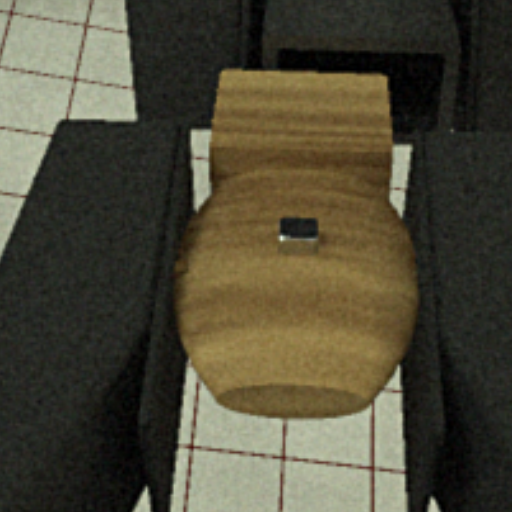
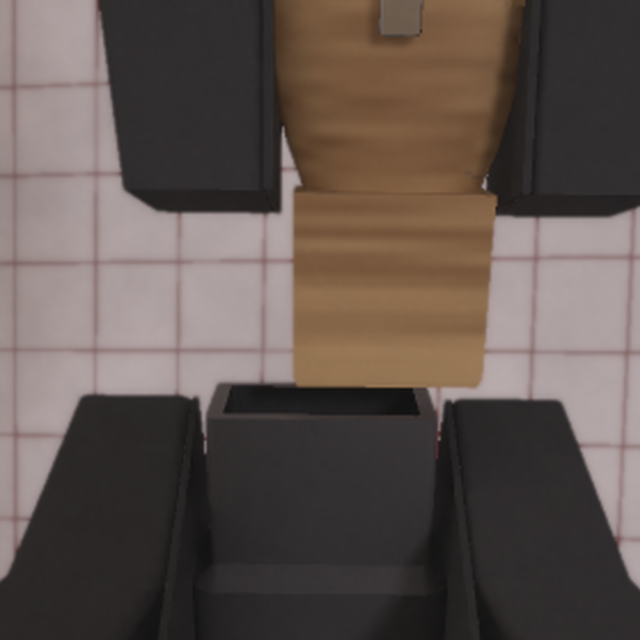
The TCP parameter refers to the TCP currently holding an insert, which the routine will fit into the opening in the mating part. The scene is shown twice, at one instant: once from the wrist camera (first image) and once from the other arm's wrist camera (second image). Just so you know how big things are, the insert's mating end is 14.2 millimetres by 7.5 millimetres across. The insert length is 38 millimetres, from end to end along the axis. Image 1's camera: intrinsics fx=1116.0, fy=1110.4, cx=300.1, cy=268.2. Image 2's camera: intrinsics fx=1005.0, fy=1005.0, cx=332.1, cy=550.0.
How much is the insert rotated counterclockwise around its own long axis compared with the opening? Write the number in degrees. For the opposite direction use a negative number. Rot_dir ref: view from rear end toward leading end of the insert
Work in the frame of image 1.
0.0
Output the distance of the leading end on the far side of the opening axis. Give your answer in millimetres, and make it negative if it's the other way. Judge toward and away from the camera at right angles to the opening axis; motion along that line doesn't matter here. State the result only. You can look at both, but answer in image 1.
+0.6
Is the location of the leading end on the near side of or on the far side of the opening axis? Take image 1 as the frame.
far side
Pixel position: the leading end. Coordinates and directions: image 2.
(384,375)
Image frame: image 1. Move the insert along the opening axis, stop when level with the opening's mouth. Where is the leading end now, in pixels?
(303,99)
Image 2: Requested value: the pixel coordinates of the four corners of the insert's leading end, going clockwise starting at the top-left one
(299,363), (465,365), (477,388), (297,386)
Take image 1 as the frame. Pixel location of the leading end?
(302,108)
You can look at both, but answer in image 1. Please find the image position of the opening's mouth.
(358,92)
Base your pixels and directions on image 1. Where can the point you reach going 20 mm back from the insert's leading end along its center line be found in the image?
(298,236)
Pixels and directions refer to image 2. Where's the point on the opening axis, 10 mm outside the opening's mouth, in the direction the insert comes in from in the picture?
(323,268)
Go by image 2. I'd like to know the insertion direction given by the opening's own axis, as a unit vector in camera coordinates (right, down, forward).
[-0.01, 0.91, 0.41]
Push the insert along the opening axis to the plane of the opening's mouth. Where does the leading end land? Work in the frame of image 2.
(384,397)
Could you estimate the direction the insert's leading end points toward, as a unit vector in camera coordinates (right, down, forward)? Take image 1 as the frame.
[0.02, -0.59, 0.81]
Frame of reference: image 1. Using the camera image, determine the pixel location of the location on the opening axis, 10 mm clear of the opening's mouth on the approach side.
(361,148)
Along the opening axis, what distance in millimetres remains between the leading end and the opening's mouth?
1.8 mm
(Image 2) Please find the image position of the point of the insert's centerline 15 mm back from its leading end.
(392,170)
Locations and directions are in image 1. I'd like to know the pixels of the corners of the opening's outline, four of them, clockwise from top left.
(276,48), (445,53), (436,134), (274,129)
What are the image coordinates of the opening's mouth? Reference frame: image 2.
(321,399)
